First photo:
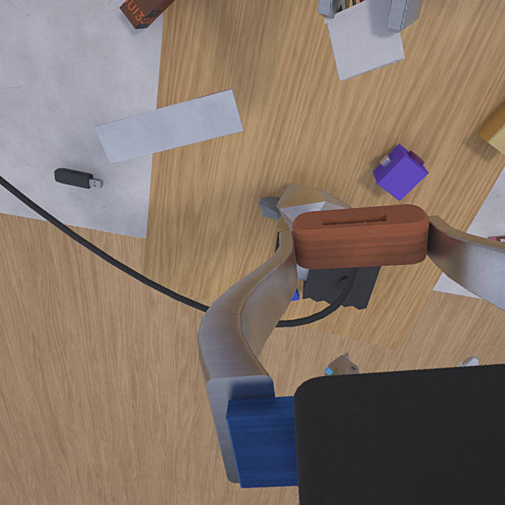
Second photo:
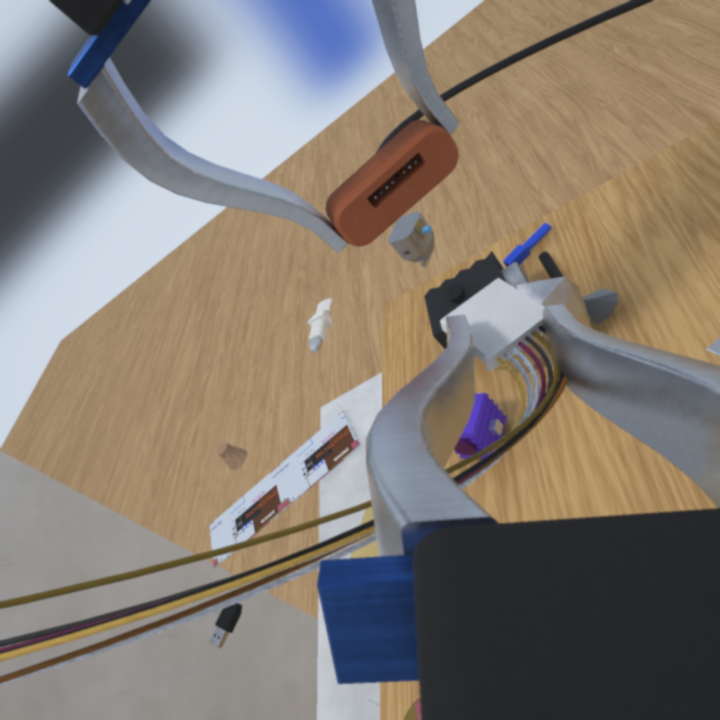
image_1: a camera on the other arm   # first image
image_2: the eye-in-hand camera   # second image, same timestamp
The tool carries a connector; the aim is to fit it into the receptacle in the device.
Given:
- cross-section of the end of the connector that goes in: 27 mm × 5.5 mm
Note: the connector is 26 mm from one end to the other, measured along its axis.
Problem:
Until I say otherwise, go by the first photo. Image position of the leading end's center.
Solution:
(371, 70)
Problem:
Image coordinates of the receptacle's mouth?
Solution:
(354, 220)
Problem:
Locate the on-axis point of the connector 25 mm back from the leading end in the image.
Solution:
(358, 7)
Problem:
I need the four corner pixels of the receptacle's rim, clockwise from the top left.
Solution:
(322, 219), (385, 214), (387, 220), (323, 225)
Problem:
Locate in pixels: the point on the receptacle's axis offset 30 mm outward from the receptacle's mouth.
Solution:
(352, 153)
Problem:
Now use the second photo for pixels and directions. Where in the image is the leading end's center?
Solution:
(470, 303)
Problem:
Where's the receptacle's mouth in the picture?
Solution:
(396, 180)
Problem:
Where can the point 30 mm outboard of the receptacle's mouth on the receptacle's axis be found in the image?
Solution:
(421, 199)
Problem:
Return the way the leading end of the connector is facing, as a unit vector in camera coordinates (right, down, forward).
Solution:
[-0.53, -0.53, 0.66]
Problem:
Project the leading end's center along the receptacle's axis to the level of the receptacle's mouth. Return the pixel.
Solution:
(418, 251)
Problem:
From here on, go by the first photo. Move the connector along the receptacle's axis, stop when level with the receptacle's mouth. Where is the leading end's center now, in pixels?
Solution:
(371, 190)
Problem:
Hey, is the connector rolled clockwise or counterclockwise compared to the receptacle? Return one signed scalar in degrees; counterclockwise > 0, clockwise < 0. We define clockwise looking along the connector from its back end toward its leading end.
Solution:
-15
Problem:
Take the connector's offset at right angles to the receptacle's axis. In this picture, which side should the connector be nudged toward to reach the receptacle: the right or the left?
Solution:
It should be nudged toward the left.
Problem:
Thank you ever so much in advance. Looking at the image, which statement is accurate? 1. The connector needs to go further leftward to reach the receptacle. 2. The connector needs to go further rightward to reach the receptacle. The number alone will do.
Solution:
1
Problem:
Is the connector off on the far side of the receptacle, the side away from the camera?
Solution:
Yes
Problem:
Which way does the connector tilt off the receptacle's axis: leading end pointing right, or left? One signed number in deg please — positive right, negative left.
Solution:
+11
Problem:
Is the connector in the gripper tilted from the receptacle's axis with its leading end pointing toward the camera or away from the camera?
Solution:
Toward
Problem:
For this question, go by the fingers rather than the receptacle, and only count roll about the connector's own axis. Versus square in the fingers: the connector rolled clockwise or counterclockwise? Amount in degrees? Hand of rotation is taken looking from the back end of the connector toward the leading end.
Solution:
Counterclockwise, 11 degrees
